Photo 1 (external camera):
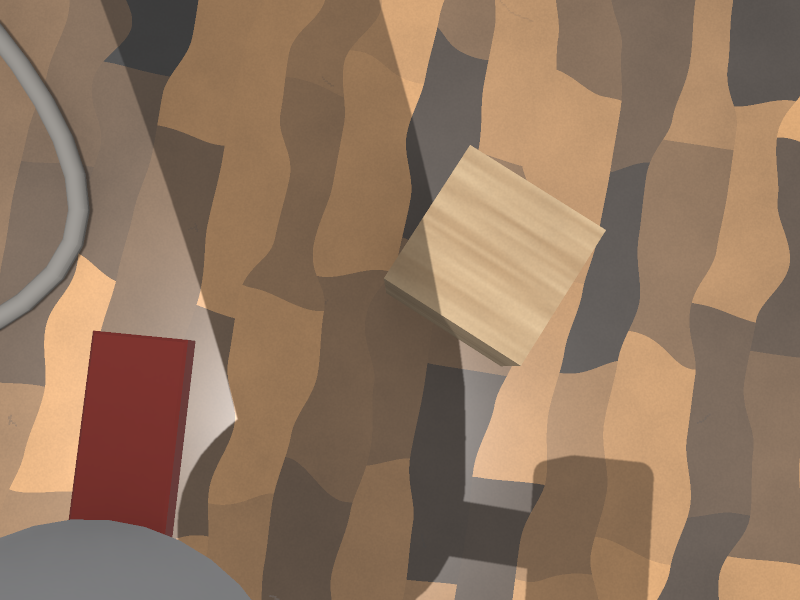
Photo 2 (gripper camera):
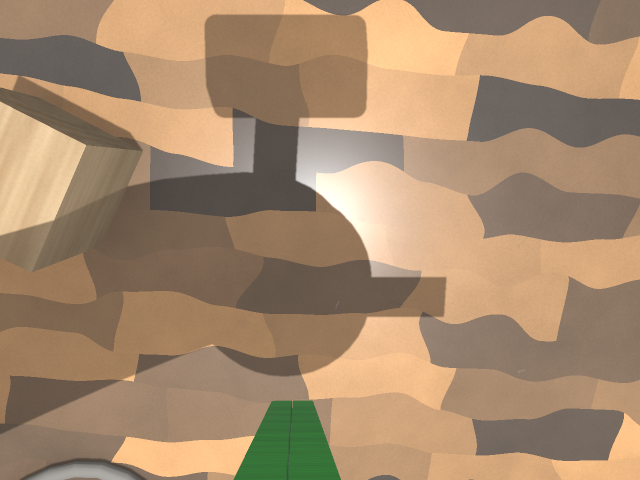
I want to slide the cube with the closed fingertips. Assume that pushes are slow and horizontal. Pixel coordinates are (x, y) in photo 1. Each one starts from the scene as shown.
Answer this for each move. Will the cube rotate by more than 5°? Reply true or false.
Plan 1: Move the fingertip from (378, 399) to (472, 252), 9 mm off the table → true
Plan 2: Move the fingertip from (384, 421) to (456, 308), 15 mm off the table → false
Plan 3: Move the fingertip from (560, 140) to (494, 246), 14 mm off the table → false
